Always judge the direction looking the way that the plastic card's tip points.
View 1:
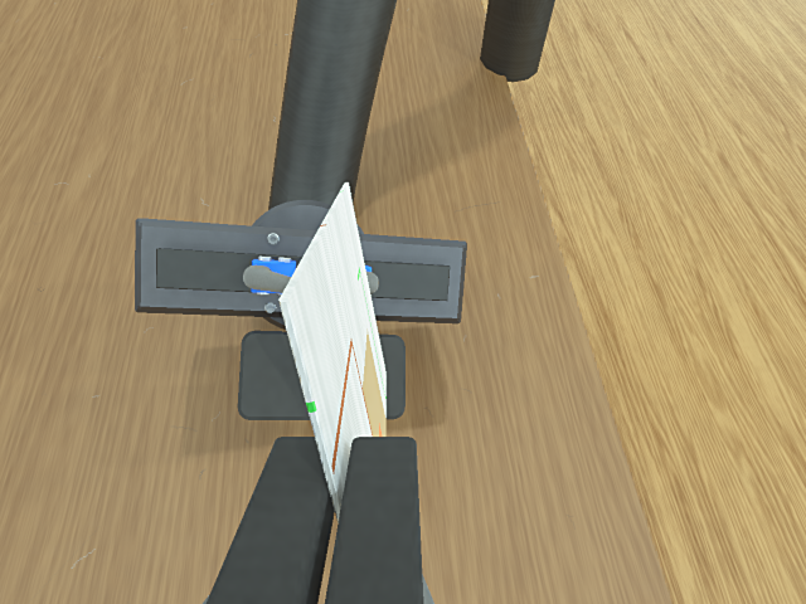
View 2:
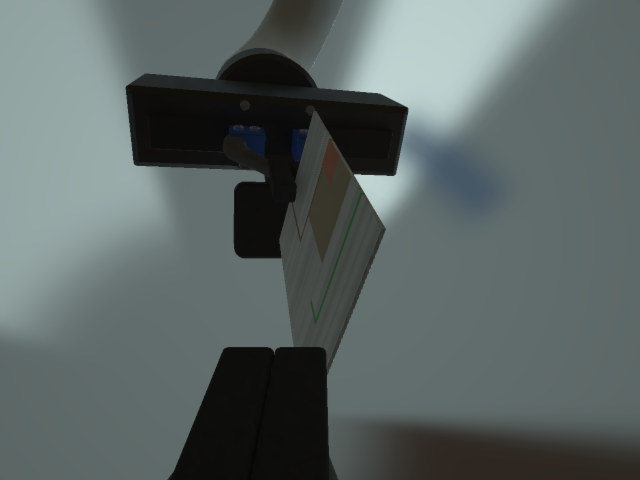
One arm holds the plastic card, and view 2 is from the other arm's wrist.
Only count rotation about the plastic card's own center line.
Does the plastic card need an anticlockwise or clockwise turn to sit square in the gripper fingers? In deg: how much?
9° clockwise
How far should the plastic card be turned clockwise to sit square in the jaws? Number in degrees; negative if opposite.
9
